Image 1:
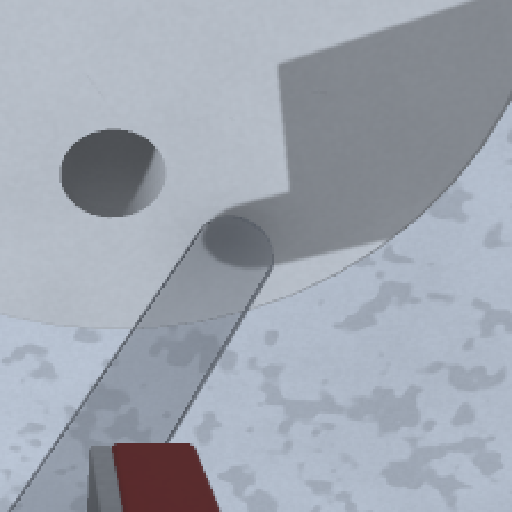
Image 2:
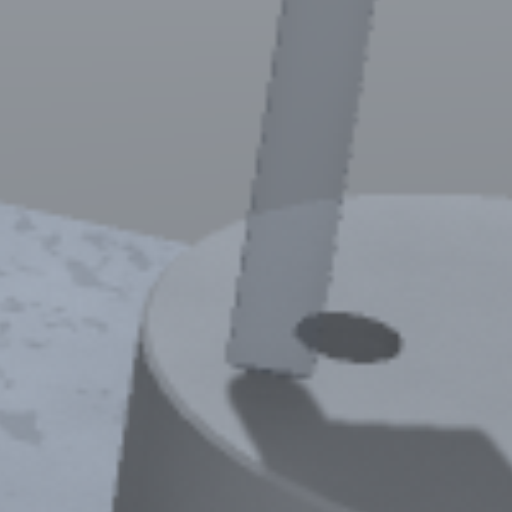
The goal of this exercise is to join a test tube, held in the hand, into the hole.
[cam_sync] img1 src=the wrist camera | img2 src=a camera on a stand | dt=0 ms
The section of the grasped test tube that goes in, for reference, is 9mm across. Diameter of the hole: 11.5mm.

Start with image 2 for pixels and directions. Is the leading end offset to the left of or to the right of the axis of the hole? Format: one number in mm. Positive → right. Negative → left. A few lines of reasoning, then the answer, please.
Leading end at [269, 371], hole at [349, 337]
Gap along the axis ≈ 1.8 mm
Pushed straight in, it lands at [266, 387]
Its miss has a component of 72.1 px left
Scale that way ≈ 9.73 px/mm
Offset = 72.1 / 9.73 = 7.4 mm
Answer: -7.4

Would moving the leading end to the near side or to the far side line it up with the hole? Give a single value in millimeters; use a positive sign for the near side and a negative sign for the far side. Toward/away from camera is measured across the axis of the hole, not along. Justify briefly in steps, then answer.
Image 2: leading end at [269, 371], hole at [349, 337]
Image 1: leading end at [237, 247], hole at [112, 174]
Let g be the gap along the axis, d the offset away from image 2's camera, and s the offset to the right in image 2
s ≈ -7.4 mm
In image 2 it looks -4.8 mm out along the axis: 0.9 g + 0.44 d + 0.01 s = -4.8
In image 1 it looks 13.3 mm across the axis (right is positive): -0.99 d + 0.12 s = 13.3
Solving: g = 1.8 mm, d = -14.3 mm
Answer: -14.3

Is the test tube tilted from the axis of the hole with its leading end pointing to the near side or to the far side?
Near side
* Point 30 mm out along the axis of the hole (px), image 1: [119, 347]
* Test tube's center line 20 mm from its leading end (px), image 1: [171, 350]
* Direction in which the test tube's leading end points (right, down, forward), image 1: [0.47, -0.50, 0.73]
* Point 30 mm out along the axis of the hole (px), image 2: [398, 72]
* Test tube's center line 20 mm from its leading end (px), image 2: [300, 175]
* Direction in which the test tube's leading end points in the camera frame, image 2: [-0.14, 0.98, 0.15]
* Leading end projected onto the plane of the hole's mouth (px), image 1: [236, 238]

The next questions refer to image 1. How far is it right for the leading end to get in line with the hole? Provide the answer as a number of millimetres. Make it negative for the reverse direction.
-12.7
